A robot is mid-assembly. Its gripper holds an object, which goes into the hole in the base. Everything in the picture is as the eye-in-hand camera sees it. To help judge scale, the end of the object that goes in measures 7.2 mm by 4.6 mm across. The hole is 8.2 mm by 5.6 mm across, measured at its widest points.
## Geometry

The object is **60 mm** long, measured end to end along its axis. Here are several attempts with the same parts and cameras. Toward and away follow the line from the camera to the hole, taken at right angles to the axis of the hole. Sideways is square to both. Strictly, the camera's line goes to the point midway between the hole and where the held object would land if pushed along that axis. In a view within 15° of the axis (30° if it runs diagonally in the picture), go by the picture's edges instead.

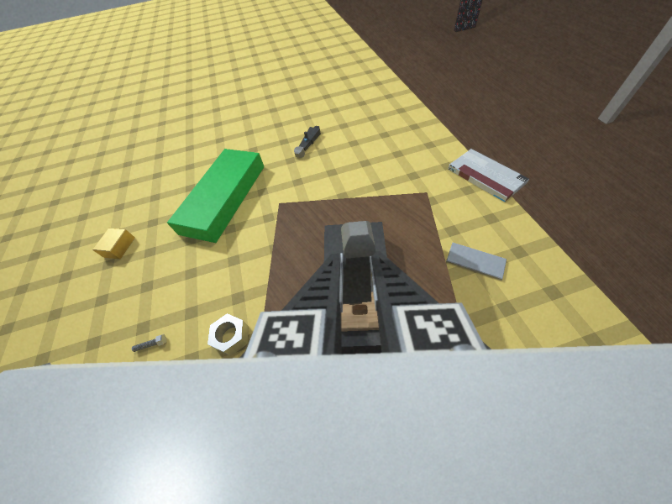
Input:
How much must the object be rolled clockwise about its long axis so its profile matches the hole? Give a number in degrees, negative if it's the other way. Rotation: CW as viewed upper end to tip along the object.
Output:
+3.8
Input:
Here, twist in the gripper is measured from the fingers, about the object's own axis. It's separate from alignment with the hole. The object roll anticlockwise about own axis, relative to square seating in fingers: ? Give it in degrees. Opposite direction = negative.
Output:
+3.8
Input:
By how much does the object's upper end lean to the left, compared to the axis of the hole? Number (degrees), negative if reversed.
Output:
-2.9
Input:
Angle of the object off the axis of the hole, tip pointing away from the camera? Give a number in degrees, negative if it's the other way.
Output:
+1.1
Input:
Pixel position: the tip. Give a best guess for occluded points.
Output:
(354, 301)
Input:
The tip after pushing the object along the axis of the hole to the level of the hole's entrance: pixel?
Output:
(355, 309)

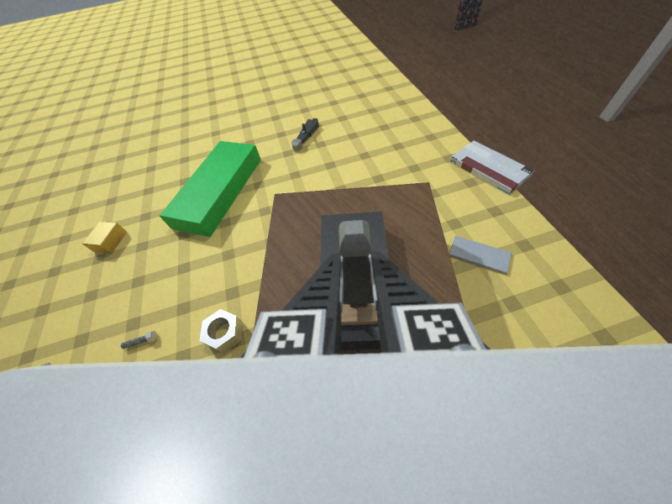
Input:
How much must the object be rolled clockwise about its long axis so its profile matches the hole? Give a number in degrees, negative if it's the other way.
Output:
0.0
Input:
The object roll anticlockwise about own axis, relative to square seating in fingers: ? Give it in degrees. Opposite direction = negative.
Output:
0.0
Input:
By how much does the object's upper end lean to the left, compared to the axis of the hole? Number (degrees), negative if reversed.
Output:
0.0
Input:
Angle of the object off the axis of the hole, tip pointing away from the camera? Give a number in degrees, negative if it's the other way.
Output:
0.0
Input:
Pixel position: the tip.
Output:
(358, 302)
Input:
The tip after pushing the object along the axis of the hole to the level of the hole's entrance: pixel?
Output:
(358, 302)

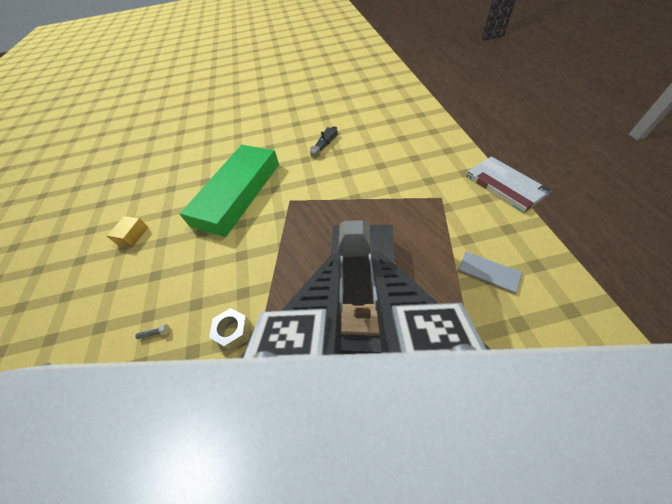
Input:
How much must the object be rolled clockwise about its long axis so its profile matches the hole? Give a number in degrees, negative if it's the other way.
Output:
+1.7
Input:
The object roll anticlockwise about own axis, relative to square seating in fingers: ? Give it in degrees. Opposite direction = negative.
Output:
-2.7
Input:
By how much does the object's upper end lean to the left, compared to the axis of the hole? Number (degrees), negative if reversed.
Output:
0.0
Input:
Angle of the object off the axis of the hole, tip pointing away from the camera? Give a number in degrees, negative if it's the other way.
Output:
+1.0
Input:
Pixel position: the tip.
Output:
(358, 302)
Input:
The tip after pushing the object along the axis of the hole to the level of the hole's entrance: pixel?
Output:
(358, 308)

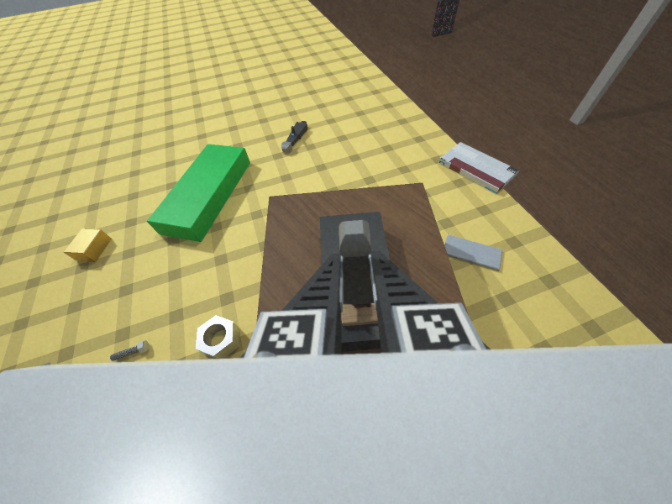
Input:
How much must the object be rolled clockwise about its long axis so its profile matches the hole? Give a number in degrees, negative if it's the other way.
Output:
-3.0
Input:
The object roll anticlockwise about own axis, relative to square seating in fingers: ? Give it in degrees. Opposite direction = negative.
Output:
0.0
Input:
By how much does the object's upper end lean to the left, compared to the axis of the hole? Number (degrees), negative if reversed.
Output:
+1.6
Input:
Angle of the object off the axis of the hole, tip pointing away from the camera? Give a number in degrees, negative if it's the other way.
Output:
+0.5
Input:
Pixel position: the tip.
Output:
(358, 302)
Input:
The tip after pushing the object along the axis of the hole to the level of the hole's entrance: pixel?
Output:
(358, 302)

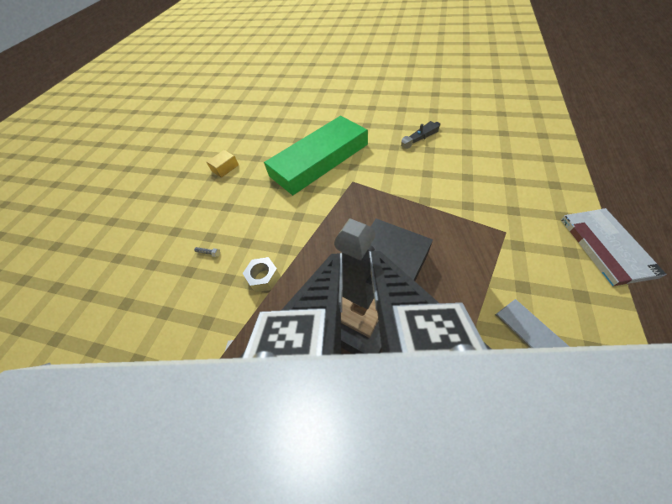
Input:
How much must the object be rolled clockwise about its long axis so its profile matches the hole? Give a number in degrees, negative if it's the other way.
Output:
0.0
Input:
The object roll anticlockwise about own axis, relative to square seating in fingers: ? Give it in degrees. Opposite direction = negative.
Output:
-30.9
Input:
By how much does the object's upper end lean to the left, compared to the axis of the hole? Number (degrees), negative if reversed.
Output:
-0.1
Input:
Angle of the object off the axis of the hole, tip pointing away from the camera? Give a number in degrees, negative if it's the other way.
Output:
+0.3
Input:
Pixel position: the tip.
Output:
(358, 301)
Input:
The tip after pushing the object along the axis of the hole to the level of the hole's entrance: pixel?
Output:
(358, 308)

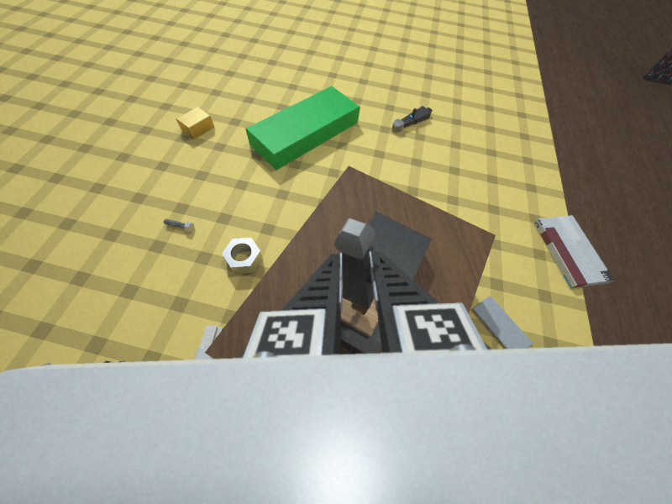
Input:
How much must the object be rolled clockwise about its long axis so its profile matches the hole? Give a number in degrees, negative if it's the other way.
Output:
+2.9
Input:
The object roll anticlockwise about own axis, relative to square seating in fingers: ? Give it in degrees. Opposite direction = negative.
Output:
-27.7
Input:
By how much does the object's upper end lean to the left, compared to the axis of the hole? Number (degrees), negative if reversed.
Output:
+10.8
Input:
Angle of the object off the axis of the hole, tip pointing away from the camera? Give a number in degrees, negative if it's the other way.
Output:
-1.2
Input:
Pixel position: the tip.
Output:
(358, 302)
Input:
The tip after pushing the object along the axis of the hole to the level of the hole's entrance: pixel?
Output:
(357, 305)

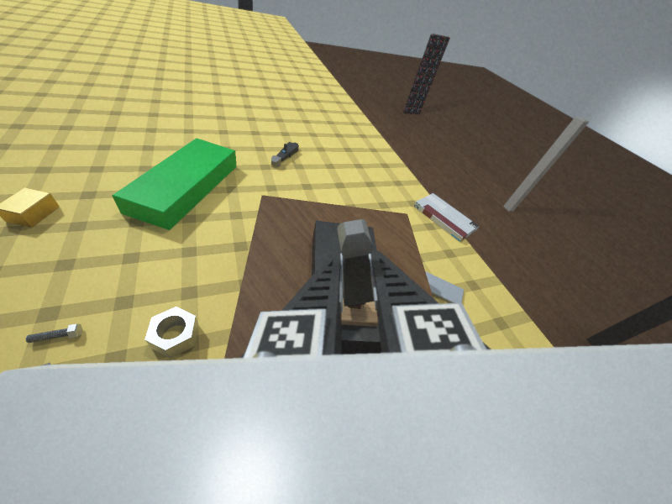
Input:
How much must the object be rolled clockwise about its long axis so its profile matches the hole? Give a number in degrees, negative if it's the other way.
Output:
+6.4
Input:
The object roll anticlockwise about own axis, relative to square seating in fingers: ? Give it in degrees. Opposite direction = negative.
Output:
+7.4
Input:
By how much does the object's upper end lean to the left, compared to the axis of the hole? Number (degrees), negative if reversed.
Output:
+11.1
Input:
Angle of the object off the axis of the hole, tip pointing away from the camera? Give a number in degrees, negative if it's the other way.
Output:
+14.3
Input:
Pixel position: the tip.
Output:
(358, 302)
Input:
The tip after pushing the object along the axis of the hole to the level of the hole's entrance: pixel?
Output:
(357, 303)

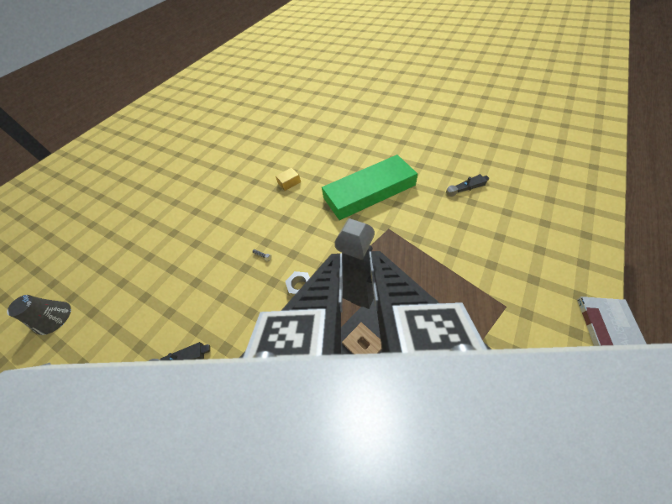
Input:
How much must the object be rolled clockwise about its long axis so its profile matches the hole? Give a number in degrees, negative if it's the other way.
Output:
+19.1
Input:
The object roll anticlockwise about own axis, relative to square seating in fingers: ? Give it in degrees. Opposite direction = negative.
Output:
-26.8
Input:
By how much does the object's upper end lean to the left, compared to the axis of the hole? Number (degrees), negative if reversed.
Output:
0.0
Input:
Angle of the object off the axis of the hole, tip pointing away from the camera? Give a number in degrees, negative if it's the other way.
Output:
0.0
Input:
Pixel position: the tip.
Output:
(358, 302)
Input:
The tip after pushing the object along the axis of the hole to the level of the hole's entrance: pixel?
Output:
(360, 340)
